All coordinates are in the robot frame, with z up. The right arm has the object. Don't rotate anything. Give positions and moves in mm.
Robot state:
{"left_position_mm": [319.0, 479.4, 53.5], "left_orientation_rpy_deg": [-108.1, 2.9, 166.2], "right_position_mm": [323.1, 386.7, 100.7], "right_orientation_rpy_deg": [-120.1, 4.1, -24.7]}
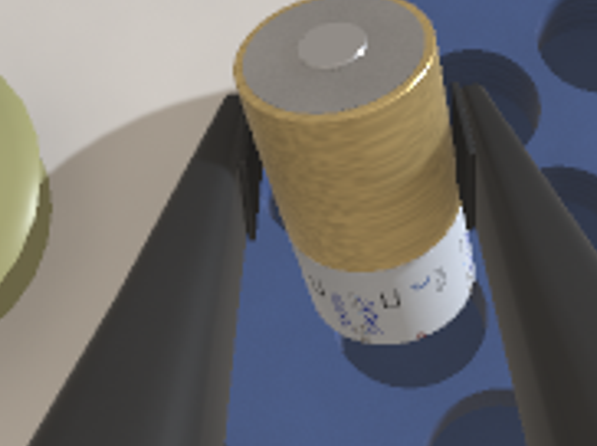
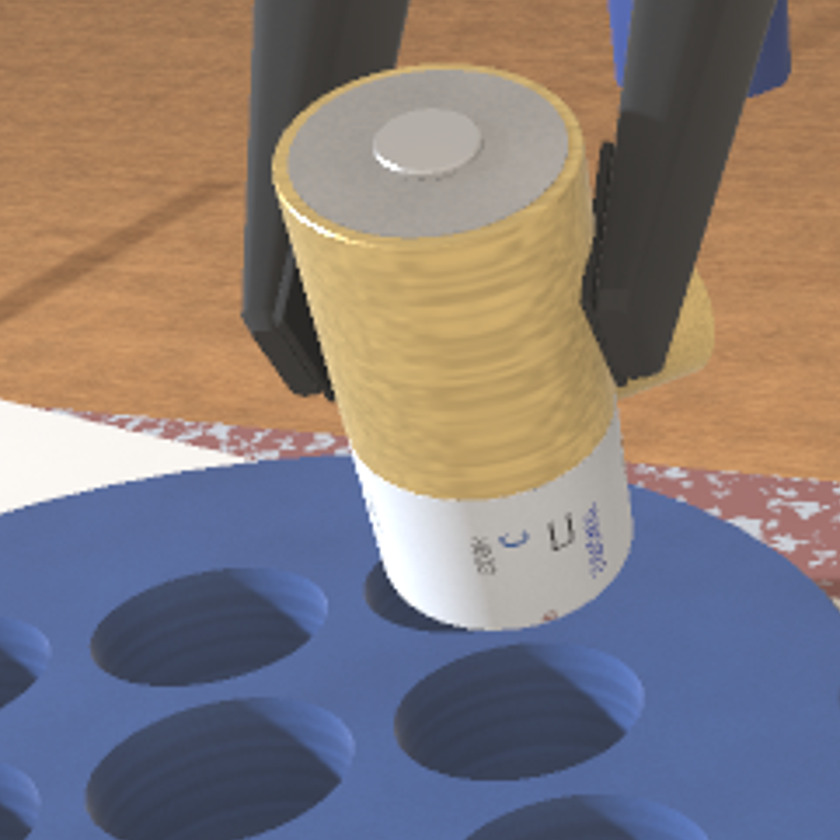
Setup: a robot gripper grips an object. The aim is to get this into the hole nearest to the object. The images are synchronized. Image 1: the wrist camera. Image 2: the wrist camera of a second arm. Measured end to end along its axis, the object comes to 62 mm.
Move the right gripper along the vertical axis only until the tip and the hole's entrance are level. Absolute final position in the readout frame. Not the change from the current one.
[323.1, 386.7, 73.3]
